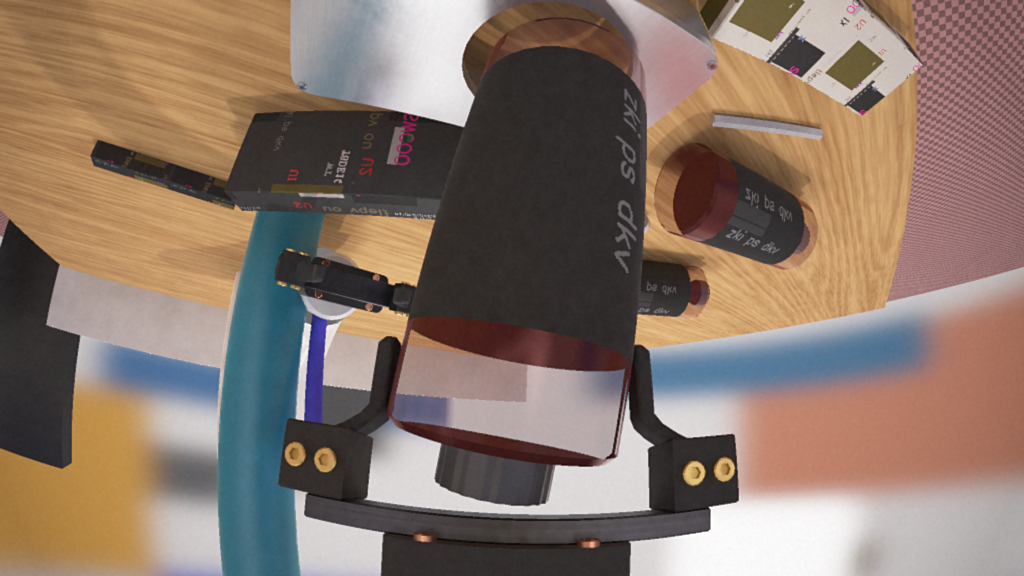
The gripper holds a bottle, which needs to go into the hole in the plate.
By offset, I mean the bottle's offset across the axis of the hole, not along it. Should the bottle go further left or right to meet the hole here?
left
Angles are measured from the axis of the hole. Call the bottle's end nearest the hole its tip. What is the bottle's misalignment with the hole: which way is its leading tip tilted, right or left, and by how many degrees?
Right, 8 degrees
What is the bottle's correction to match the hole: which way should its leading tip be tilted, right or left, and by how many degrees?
Left, 8 degrees
